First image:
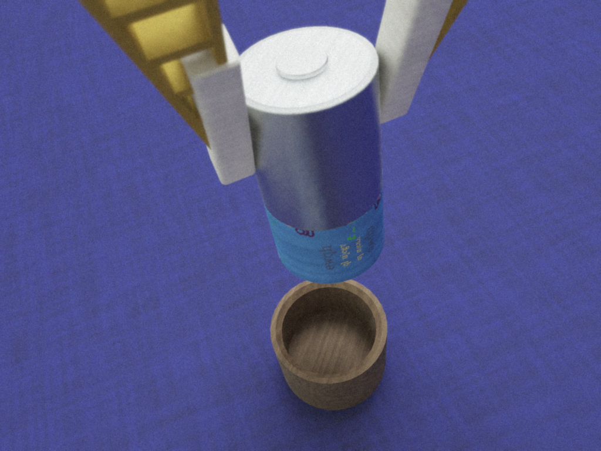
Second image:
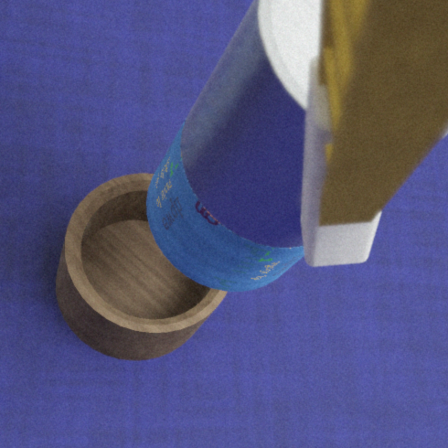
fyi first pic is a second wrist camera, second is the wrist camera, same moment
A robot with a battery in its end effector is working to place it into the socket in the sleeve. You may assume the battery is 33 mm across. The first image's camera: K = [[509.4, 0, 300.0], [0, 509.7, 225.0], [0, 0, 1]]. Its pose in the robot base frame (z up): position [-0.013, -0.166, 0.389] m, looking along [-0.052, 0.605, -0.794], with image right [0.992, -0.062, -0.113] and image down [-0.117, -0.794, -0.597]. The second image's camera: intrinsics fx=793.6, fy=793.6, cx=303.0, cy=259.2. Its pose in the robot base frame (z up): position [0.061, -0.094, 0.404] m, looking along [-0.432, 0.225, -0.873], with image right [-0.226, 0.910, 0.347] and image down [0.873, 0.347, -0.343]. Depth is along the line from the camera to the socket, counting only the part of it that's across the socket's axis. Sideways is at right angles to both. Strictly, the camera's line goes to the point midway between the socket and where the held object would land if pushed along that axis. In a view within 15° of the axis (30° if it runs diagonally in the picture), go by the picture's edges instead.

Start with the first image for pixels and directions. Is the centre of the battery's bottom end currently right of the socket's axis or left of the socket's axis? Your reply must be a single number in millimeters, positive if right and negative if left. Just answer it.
4
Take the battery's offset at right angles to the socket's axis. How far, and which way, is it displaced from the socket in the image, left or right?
4 mm right
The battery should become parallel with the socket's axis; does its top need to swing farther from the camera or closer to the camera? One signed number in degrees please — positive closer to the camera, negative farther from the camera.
4
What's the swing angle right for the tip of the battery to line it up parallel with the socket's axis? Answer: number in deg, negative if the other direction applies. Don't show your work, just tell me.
-1
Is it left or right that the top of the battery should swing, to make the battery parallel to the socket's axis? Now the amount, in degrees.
Right, 1 degree
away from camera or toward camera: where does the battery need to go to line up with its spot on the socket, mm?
toward camera, 9 mm
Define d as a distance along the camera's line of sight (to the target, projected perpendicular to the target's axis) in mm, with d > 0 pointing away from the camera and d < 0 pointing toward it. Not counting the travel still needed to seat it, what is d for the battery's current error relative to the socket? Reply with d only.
9
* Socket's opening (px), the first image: (328, 326)
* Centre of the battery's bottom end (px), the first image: (330, 239)
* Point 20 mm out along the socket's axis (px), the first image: (323, 299)
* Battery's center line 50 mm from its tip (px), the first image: (308, 106)
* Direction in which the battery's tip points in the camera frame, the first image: [0.14, 0.64, 0.75]
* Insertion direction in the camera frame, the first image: [0.11, 0.60, 0.79]
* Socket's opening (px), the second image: (153, 250)
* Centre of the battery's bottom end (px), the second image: (226, 214)
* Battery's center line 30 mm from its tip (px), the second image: (283, 146)
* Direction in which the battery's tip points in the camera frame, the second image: [-0.41, 0.34, 0.85]
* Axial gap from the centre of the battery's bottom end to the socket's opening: 40 mm
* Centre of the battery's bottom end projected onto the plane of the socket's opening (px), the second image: (183, 278)
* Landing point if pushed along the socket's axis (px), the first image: (337, 301)
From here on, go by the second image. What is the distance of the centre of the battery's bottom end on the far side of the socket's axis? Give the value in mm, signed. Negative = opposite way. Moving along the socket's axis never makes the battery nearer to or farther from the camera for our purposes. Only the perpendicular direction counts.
-2
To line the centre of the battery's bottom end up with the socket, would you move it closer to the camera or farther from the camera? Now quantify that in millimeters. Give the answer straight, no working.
Farther, 2 mm
